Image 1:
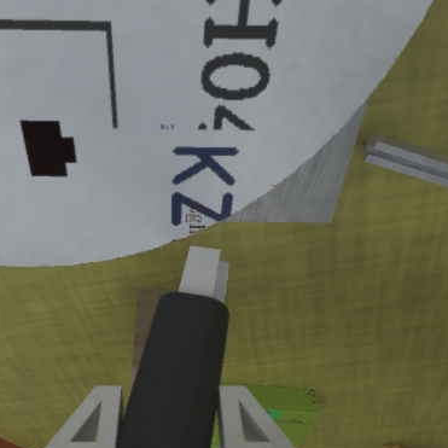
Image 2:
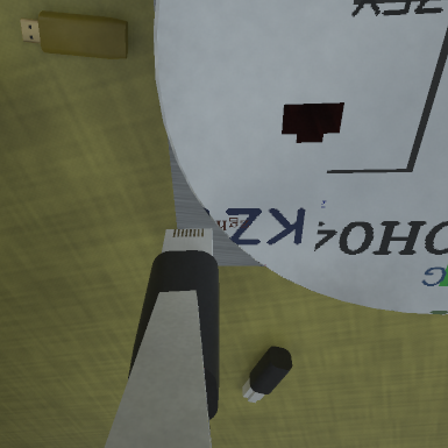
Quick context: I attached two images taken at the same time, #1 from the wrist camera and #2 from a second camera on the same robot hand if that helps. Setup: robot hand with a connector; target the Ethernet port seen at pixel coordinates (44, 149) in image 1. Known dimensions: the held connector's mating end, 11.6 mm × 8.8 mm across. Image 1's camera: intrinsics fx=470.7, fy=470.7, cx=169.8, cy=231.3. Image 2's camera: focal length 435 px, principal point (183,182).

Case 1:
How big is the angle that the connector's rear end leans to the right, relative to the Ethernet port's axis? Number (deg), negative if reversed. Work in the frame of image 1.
-12
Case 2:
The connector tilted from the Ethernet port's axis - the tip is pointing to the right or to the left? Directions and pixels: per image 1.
right
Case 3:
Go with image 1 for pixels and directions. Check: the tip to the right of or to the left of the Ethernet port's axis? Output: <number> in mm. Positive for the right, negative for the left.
35.2
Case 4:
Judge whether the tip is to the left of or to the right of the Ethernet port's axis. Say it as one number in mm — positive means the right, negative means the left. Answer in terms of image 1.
35.2
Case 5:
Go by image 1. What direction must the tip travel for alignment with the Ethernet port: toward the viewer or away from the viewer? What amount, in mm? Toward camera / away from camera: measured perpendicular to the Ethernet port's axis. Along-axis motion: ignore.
toward, 23.6 mm
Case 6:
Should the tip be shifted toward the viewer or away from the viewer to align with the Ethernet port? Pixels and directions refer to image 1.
toward
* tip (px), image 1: (204,266)
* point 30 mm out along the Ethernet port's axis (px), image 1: (2,258)
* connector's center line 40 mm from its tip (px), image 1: (167,435)
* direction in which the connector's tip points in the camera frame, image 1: [0.20, -0.63, 0.75]
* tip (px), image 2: (189,239)
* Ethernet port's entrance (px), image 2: (312,119)
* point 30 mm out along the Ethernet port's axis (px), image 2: (344,212)
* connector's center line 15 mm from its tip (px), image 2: (186,275)
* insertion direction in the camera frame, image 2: [0.06, -0.60, 0.80]
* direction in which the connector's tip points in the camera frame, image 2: [0.07, -0.43, 0.90]
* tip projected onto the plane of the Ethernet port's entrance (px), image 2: (190,231)
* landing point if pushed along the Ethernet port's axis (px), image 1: (203,256)
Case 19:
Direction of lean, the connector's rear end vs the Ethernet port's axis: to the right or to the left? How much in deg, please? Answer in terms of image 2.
right, 1°
